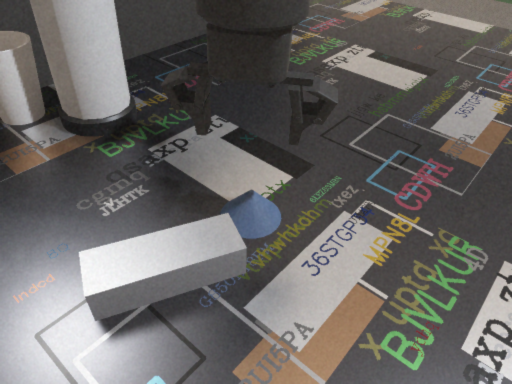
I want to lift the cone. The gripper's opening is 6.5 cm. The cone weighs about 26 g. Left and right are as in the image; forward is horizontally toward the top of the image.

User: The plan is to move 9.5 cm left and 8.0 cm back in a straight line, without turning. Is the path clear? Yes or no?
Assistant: Yes
